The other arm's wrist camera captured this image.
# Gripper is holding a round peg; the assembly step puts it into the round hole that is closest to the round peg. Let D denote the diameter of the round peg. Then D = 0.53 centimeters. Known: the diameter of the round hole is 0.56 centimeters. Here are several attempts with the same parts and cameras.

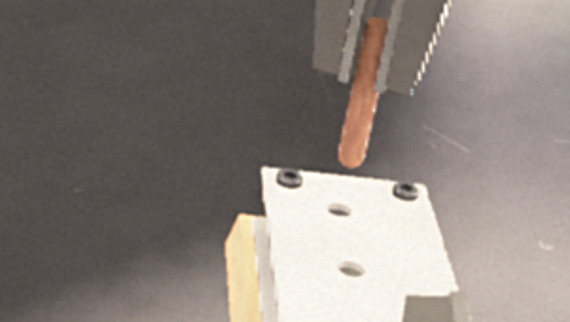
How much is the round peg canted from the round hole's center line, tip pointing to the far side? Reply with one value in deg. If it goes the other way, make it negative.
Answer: 1
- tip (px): (348, 165)
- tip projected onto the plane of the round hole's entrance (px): (338, 209)
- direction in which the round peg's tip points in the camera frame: [-0.17, 0.81, 0.56]

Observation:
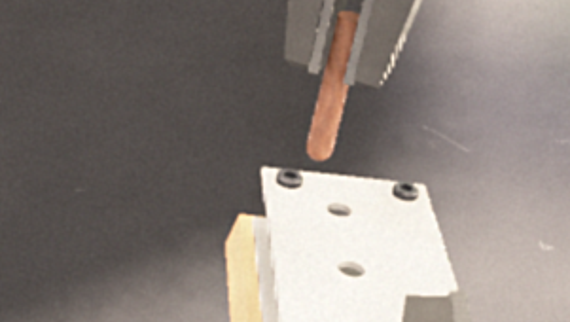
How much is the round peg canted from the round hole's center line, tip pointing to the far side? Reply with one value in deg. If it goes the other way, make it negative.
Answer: -1
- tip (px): (317, 158)
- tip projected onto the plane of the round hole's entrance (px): (309, 196)
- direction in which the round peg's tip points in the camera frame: [-0.20, 0.82, 0.53]
